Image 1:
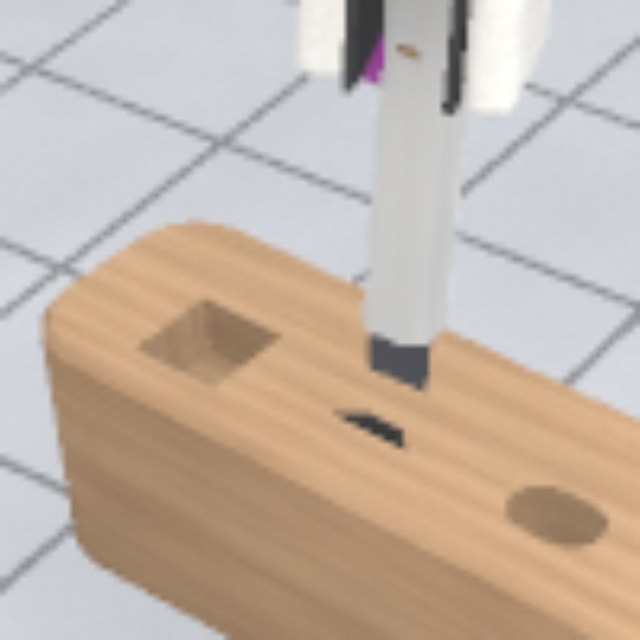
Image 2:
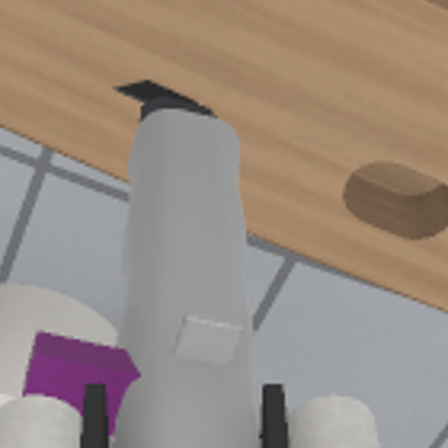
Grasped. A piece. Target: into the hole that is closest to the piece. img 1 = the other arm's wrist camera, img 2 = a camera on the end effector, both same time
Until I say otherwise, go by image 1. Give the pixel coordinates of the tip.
(399,377)
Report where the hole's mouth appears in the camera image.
(376,426)
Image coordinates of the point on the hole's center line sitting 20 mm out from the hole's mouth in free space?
(367,261)
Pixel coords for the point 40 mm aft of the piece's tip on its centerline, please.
(431,20)
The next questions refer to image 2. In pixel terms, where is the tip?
(183,108)
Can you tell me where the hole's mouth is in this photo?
(167,100)
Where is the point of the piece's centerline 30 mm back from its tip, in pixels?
(184,353)
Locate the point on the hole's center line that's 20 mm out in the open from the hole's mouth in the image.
(134,240)
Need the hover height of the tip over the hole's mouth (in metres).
0.005 m
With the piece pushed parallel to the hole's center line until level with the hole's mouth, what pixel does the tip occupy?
(189,79)
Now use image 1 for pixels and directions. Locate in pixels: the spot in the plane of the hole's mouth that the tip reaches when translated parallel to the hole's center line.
(401,415)
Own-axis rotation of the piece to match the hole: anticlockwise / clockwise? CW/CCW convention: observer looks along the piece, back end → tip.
Clockwise
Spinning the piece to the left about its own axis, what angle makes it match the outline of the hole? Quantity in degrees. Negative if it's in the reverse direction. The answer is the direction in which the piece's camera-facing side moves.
9
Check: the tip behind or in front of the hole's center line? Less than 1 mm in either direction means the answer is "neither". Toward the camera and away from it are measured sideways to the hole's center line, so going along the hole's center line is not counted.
Behind
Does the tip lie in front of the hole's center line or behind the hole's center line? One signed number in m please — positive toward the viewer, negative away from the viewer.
-0.002
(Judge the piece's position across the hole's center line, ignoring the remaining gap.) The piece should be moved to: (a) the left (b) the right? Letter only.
a
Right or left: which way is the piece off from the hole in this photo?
It's off to the right.
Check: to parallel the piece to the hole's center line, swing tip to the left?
No
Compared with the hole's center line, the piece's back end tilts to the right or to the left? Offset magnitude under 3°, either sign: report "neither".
Right
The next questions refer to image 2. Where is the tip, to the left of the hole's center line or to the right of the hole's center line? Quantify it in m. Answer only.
Right, 0.002 m
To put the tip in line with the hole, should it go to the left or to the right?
Left
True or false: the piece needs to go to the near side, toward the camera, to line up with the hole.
False
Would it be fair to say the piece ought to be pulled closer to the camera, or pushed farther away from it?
pushed
